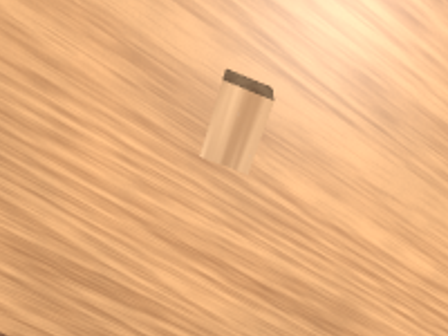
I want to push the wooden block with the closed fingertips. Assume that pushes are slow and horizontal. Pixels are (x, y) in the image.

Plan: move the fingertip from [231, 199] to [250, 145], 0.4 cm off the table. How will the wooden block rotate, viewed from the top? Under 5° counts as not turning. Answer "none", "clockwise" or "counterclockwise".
counterclockwise

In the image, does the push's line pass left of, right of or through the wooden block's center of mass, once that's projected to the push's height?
Right of it

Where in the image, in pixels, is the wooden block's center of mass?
[236, 120]

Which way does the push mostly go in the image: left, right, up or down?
up
